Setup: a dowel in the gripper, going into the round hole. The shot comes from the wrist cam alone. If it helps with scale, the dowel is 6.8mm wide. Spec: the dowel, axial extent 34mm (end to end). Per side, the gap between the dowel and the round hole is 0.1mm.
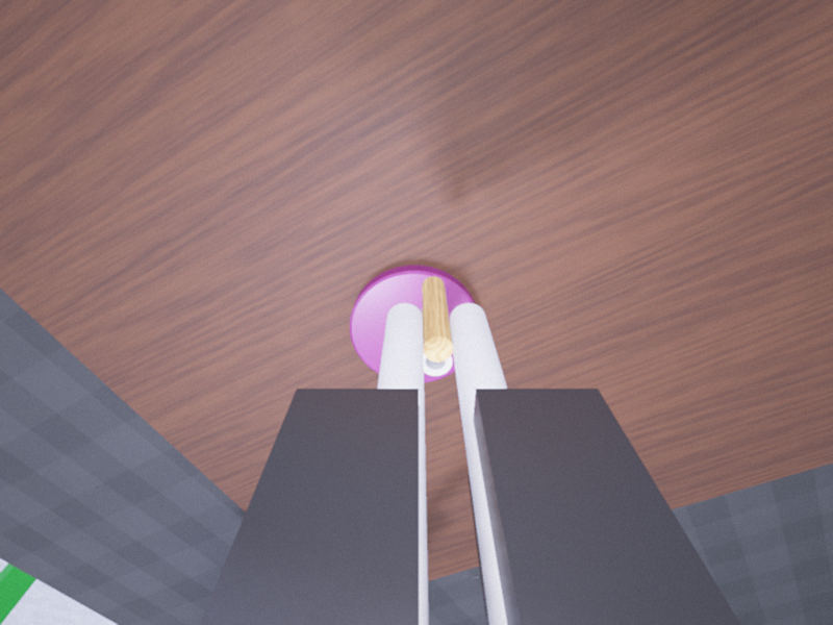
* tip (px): (433, 286)
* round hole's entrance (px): (435, 362)
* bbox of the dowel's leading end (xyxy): [421, 276, 444, 296]
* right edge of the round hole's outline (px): (445, 361)
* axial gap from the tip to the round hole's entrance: 4 mm
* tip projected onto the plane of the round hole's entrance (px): (432, 281)
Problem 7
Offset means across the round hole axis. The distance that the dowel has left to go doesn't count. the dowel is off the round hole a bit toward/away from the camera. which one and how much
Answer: toward, 30 mm
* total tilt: 0.0°
